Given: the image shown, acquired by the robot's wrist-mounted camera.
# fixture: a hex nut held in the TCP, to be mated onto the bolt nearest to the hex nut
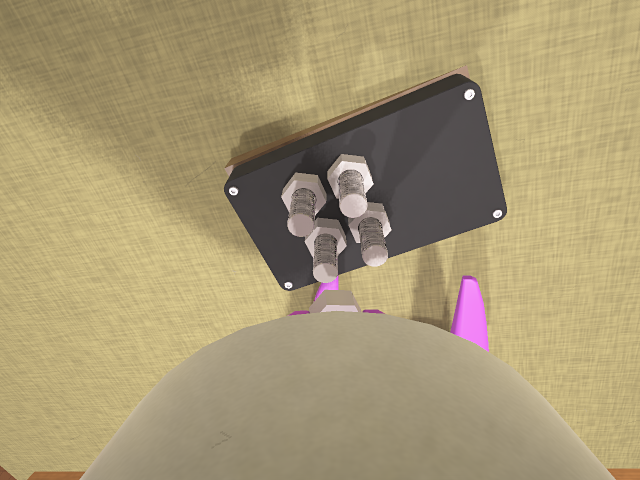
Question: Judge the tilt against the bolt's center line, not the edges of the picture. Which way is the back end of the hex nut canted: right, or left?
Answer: It's canted right.
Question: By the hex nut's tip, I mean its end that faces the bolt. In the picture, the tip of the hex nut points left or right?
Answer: left
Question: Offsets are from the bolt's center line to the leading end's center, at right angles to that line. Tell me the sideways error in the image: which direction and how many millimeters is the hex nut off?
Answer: Right, 4.2 mm
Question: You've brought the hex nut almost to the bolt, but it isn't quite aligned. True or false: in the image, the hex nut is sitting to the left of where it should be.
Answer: False
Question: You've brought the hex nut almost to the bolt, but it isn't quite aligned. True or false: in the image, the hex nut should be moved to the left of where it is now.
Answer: True
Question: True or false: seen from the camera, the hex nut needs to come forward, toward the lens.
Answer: True
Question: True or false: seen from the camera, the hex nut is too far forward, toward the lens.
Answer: False
